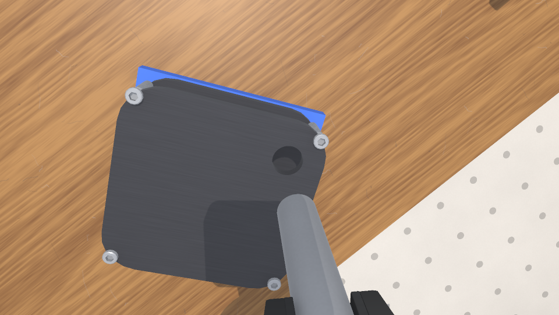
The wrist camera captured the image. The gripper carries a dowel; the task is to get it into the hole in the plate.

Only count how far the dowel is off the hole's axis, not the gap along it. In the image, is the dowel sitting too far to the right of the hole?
No
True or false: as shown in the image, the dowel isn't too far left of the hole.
False
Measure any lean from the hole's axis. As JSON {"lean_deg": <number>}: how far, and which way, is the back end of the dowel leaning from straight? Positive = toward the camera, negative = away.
{"lean_deg": -2}
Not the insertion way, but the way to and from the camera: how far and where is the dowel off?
2 mm too far from the camera
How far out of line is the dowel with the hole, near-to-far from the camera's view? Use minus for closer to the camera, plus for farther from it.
+2 mm
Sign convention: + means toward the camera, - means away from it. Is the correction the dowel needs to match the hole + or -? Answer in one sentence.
The correction is +.
